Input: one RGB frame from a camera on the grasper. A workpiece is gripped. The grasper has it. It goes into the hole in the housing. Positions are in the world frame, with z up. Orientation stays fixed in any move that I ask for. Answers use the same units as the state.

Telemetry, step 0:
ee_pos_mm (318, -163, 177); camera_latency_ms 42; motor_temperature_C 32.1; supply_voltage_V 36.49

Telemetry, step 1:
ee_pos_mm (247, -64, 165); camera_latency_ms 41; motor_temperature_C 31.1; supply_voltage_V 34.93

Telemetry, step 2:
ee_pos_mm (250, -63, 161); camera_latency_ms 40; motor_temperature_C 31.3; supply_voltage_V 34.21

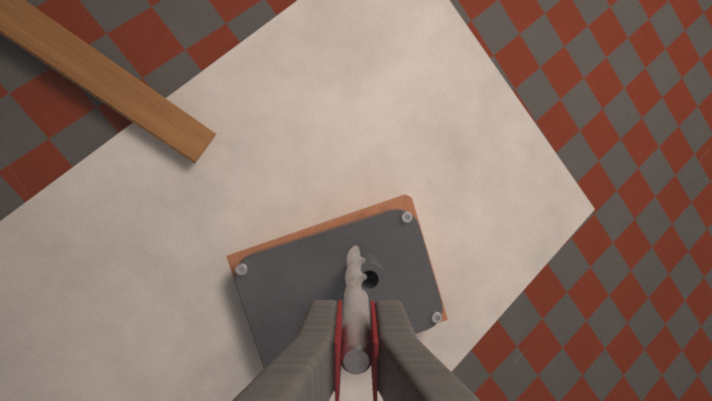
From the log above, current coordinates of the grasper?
(250, -63, 161)
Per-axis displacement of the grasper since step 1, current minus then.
(3, 1, -4)
